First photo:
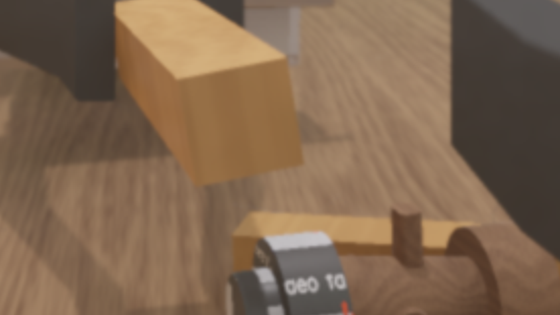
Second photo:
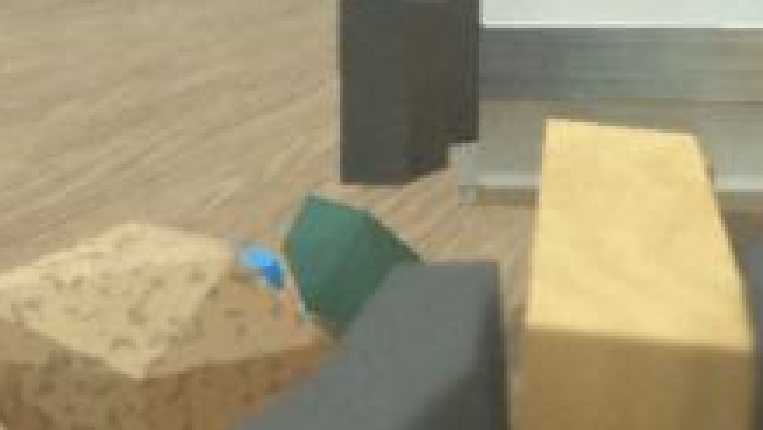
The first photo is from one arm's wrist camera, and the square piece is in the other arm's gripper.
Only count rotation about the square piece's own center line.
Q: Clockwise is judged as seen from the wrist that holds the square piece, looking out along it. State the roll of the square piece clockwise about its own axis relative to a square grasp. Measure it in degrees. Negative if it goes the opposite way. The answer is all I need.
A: 10.5

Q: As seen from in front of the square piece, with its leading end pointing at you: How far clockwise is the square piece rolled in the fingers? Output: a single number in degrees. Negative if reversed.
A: -10.5

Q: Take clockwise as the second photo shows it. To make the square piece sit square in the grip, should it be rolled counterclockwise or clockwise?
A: counterclockwise

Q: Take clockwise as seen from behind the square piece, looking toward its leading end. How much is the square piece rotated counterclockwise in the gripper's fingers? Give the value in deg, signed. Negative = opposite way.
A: -10.5
